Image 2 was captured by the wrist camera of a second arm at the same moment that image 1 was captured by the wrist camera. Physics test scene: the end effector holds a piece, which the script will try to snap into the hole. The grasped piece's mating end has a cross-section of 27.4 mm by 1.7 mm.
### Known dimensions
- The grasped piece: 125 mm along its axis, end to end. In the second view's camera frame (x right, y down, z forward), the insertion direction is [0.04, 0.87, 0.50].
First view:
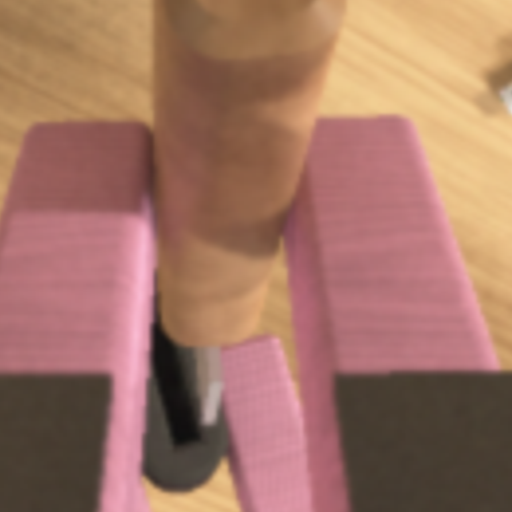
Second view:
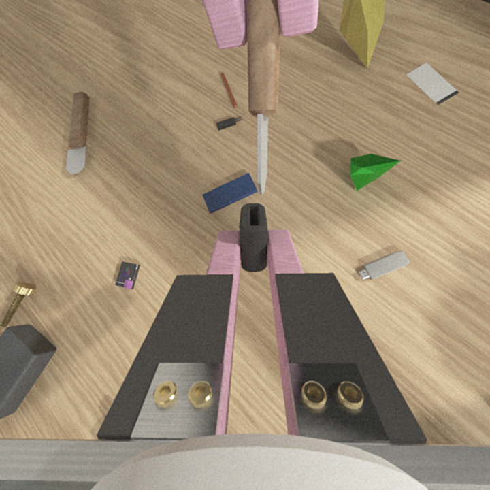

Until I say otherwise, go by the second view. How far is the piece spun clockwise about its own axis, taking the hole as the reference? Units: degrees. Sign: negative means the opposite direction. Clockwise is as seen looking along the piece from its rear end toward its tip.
10
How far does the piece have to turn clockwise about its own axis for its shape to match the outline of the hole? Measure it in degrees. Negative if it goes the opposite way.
-10
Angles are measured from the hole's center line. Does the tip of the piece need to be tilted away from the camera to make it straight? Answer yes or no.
yes
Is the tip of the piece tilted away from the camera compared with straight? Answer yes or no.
no
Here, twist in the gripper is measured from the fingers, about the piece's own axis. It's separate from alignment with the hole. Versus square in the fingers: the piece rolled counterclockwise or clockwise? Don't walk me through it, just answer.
Counterclockwise
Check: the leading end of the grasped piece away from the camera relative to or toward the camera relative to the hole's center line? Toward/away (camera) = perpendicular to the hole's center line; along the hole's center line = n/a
Toward
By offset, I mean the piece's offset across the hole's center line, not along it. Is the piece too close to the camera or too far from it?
Too close
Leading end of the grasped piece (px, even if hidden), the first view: [197, 345]
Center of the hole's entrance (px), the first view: [163, 353]
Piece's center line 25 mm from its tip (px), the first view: [202, 303]
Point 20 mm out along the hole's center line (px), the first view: [164, 330]
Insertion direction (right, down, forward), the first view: [0.02, 0.31, 0.95]
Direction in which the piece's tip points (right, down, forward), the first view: [0.03, 0.37, 0.93]
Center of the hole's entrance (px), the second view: [254, 213]
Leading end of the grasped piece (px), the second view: [262, 193]
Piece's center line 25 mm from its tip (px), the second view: [263, 143]
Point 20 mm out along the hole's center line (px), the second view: [253, 179]
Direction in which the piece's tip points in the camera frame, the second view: [0.02, 0.90, 0.44]
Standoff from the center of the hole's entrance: 13.0 mm
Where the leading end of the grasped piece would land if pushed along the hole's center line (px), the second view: [262, 215]
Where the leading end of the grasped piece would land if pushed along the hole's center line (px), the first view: [194, 358]
